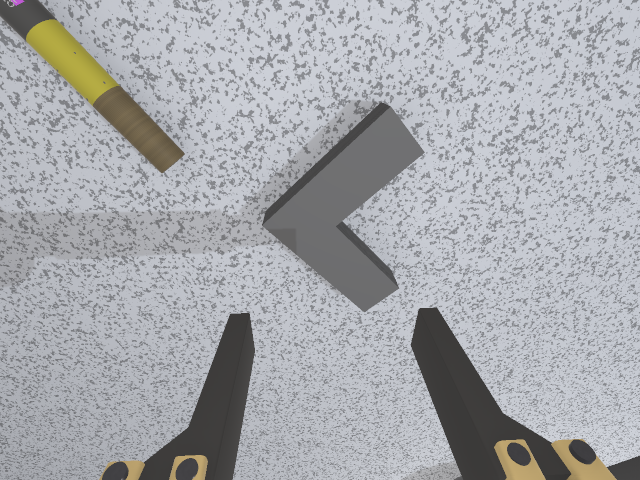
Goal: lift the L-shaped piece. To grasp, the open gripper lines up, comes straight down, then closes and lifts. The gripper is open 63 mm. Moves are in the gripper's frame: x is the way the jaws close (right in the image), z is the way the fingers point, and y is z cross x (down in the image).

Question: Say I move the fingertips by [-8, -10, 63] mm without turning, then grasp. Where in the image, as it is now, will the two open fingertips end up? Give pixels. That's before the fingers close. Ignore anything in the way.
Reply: [252, 232] and [366, 230]

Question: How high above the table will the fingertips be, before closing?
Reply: 25 mm

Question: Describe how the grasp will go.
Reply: The fingers miss it, and close on air.
